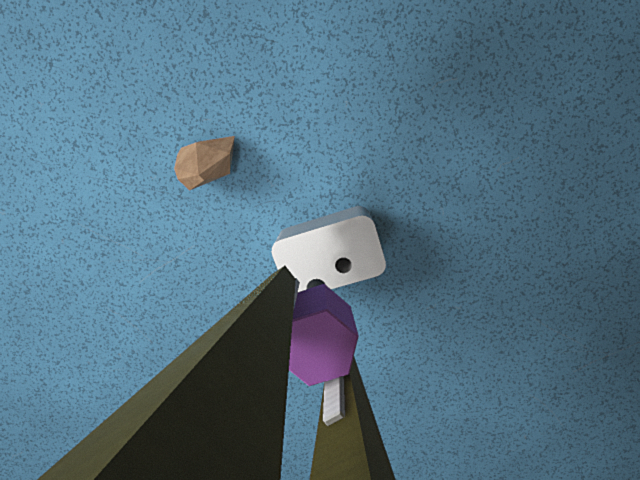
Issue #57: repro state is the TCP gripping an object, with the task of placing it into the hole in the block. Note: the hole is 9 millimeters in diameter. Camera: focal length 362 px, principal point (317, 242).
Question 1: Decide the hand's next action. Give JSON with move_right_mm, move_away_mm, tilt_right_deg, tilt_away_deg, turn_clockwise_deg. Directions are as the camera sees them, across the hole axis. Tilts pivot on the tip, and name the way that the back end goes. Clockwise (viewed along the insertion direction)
{"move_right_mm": 12.4, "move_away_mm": 3.8, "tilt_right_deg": -3, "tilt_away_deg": 6, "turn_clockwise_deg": 0}

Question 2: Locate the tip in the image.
(316, 288)

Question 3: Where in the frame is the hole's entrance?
(343, 265)

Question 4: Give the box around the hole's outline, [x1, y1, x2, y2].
[334, 257, 351, 273]

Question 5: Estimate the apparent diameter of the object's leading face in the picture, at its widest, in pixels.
20 px

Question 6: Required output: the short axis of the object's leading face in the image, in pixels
19 px

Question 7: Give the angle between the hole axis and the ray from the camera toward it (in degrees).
21°

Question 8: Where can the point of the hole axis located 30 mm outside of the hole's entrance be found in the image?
(344, 289)

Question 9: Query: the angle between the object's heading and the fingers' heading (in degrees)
7°

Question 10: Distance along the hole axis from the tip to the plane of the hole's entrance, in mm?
38.3 mm

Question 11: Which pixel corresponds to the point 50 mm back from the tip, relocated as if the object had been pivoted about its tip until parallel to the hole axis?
(308, 359)

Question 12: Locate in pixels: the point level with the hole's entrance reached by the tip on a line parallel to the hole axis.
(320, 258)
